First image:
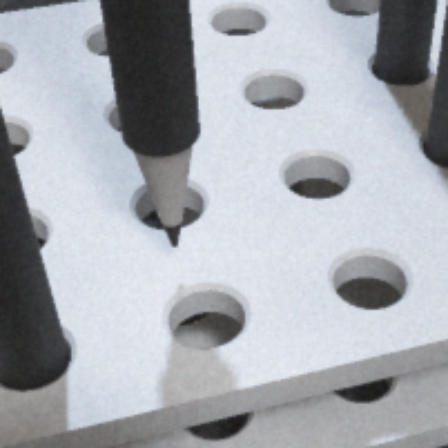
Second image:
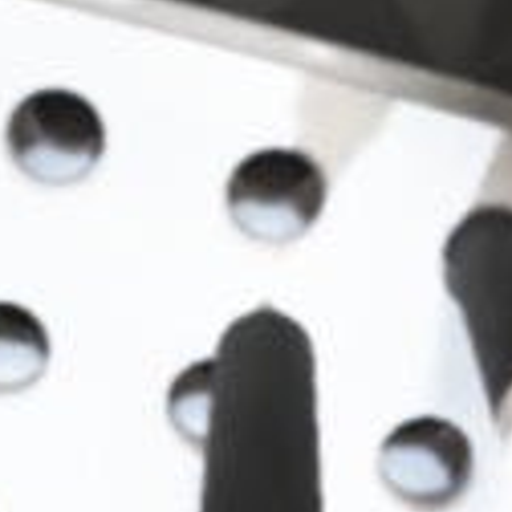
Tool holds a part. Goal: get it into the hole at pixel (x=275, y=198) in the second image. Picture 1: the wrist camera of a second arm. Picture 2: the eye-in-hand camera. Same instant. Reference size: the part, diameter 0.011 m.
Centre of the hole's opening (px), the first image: [206, 314]
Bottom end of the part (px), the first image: [174, 245]
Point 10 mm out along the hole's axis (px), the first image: [202, 269]
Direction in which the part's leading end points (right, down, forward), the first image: [-0.01, 0.66, 0.75]
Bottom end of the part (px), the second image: [266, 302]
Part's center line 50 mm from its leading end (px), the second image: [263, 444]
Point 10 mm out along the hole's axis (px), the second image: [275, 217]
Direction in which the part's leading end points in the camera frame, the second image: [0.00, -0.39, 0.92]
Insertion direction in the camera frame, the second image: [0.00, -0.39, 0.92]
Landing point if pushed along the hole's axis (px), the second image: [266, 291]
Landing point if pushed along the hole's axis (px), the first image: [177, 267]

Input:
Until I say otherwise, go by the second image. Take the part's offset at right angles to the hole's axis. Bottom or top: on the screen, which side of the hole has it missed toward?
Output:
bottom
